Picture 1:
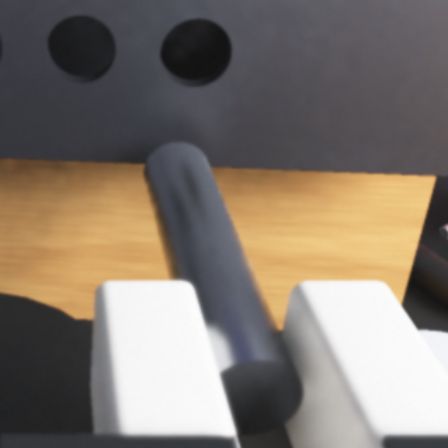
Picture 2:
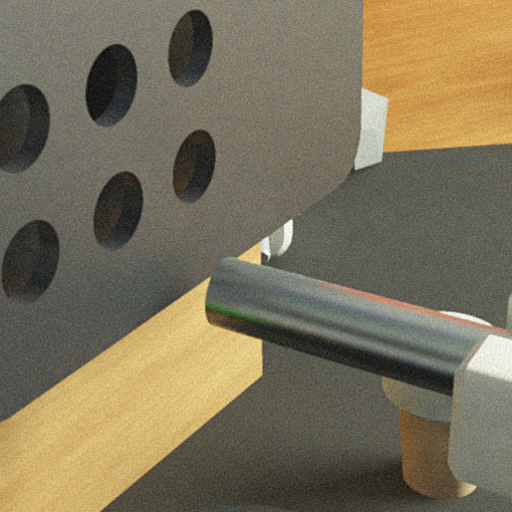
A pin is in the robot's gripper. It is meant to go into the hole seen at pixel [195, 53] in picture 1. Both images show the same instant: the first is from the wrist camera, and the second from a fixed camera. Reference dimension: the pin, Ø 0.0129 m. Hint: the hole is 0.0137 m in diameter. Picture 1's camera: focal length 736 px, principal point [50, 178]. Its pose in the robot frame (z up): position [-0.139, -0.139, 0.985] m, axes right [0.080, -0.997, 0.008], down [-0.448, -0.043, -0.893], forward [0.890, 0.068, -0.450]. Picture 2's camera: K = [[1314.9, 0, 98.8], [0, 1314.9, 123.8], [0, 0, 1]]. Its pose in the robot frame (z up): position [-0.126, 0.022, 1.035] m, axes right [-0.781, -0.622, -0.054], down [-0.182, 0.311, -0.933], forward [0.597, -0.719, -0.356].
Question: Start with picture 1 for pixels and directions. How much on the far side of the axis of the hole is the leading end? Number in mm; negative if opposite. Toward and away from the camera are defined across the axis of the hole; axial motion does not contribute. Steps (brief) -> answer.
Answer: Picture 1: leading end at [175, 171], hole at [195, 53]
Picture 2: leading end at [222, 291], hole at [194, 166]
Let g be the gap along the axis, d the offset away from picture 1's camera, and s the offset to the right in picture 1
s ≈ -8.8 mm
In picture 1 it looks 20.7 mm out along the axis: 0.31 g + 0.95 d + 0.09 s = 20.7
In picture 2 it looks 10.1 mm out along the axis: 0.85 g + 0.37 d + 0.38 s = 10.1
Solving: g = 7.0 mm, d = 20.4 mm
So: 20.4

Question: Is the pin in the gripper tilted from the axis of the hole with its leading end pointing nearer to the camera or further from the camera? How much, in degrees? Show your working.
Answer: Leading end at [175, 171]
50 mm back along its center line: [232, 339]
If it were straight, that would be at [201, 330]
The difference has a component of 15.4 px further from the camera
At about 5.78 px/mm, that's 15.4 / 5.78 = 2.7 mm
Its back end leans asin(2.7 / 50) = 3° that way, so its leading end points nearer to the camera
So: nearer, 3°

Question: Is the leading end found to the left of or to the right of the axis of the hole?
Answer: left
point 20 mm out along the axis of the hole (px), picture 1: [207, 88]
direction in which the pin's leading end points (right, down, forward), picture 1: [-0.01, -0.48, 0.88]
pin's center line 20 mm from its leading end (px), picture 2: [323, 320]
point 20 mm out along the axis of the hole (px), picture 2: [291, 190]
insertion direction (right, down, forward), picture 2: [-0.78, -0.18, 0.60]
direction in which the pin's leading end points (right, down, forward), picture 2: [-0.83, -0.18, 0.52]
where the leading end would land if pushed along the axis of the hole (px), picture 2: [190, 281]
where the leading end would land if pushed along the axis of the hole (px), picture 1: [173, 156]

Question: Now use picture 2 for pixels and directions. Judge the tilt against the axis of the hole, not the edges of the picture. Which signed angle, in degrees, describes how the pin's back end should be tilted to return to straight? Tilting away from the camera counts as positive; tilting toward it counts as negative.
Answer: -5°

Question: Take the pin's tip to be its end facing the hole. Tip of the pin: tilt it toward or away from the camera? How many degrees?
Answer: Away, 5°

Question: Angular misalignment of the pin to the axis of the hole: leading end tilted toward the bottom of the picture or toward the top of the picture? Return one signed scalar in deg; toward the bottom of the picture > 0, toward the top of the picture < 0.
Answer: 1
